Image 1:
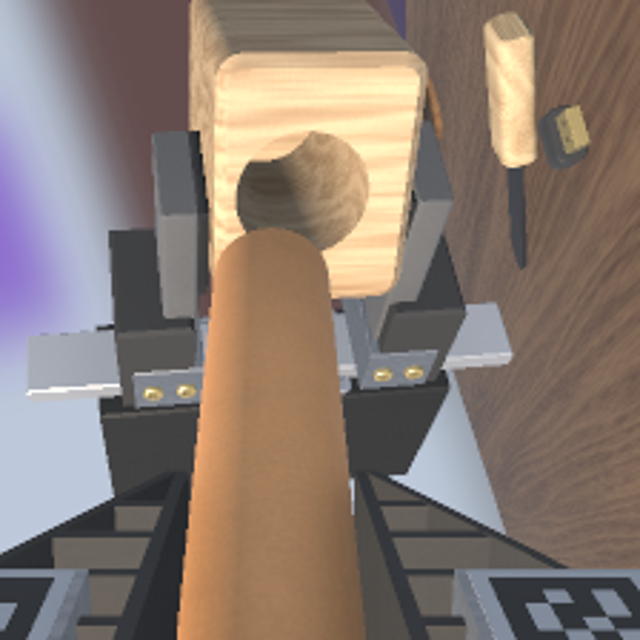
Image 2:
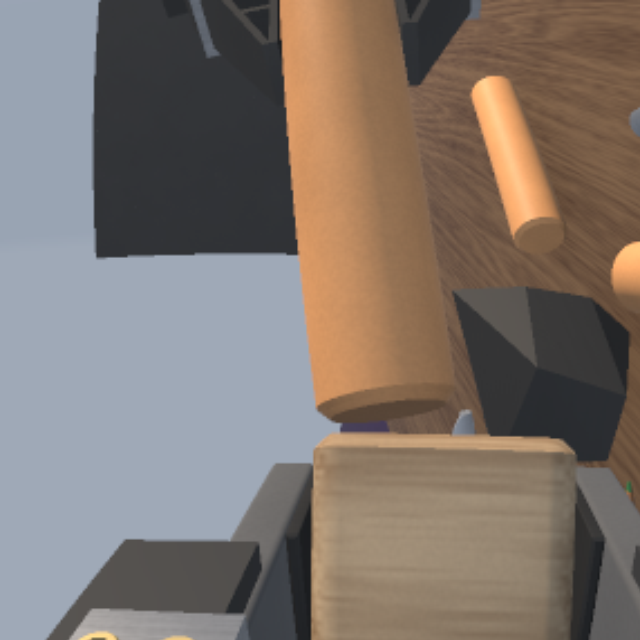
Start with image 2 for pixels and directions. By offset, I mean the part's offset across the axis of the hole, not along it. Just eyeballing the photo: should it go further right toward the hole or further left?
It should go further right.

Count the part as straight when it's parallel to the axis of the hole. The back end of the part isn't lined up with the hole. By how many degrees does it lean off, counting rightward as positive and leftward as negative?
-10°

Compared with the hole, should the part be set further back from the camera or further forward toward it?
Further back

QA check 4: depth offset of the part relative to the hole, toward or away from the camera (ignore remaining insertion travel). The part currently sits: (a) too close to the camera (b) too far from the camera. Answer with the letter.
a

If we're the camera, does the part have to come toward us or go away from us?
away from us
